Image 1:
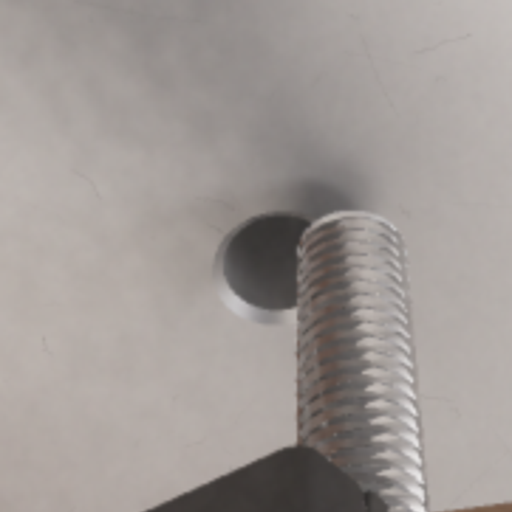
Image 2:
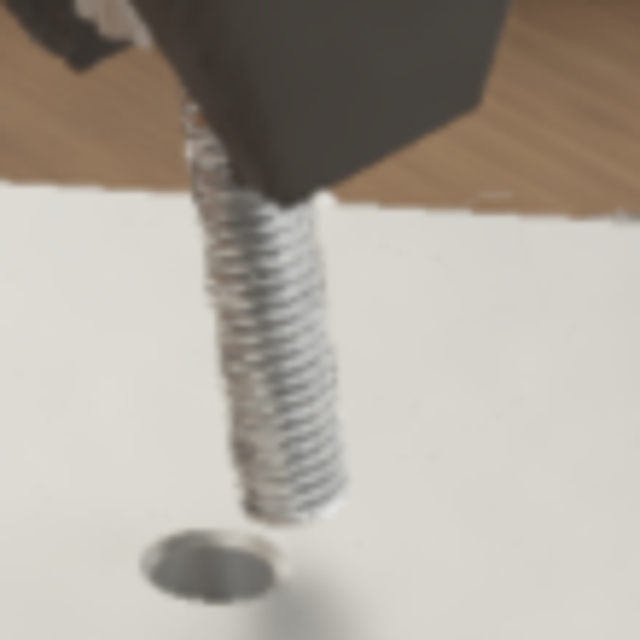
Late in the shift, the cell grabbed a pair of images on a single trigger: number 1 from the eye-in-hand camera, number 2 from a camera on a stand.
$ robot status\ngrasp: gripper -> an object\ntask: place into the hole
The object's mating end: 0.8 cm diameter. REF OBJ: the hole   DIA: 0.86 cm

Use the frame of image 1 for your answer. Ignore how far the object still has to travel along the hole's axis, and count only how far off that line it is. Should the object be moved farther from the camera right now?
Yes

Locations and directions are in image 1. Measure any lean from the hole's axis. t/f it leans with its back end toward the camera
false

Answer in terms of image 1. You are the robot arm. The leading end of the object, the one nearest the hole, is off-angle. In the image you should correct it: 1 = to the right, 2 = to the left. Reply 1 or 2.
2

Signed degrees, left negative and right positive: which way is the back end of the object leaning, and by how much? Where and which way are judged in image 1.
-9°

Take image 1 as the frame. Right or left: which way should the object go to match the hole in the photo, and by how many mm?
Left, 5.4 mm

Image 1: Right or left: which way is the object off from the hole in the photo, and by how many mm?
Right, 5.4 mm

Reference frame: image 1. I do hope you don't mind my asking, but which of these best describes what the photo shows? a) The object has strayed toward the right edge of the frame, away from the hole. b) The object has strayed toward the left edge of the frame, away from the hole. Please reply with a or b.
a
